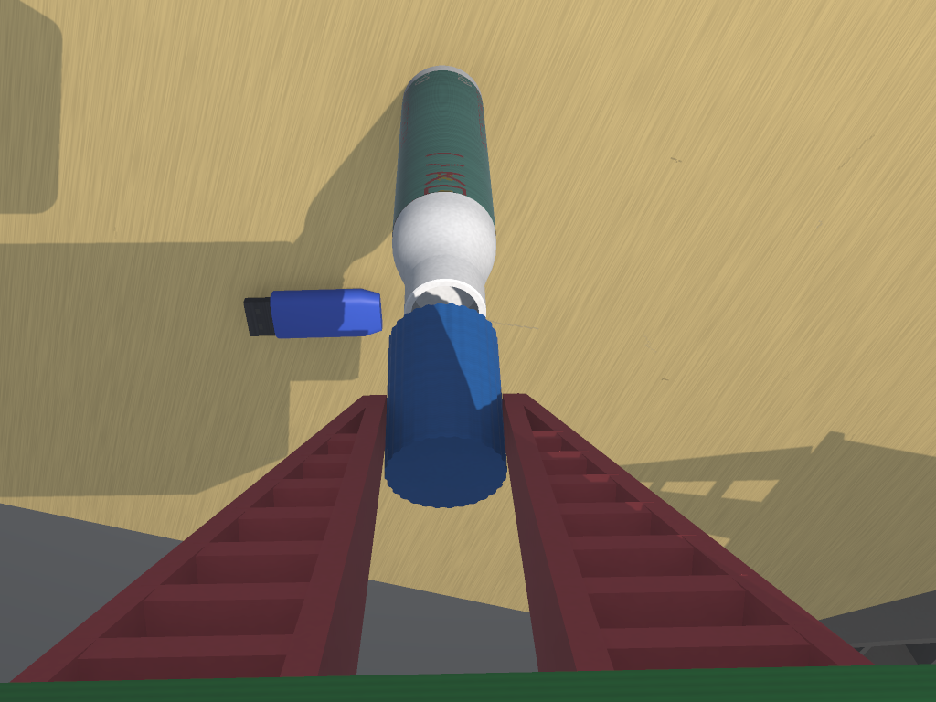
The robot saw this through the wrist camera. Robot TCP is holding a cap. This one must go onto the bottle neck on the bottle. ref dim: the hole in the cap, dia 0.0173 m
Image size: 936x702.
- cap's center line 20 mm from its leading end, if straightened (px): (444, 409)
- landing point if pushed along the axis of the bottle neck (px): (443, 318)
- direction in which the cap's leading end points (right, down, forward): [-0.03, -0.73, 0.68]
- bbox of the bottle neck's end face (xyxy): [404, 279, 486, 346]
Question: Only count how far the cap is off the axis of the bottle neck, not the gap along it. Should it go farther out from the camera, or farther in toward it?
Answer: Farther in toward the camera, 1 mm.
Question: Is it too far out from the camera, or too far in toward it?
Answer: Too far out from the camera, 1 mm.
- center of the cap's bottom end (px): (443, 342)
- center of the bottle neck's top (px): (445, 314)
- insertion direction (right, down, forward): [-0.03, -0.61, 0.79]
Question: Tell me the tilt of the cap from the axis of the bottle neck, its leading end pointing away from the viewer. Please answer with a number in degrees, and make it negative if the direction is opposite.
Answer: -9.2
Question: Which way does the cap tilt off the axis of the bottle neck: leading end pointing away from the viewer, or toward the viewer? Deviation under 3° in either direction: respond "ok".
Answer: toward
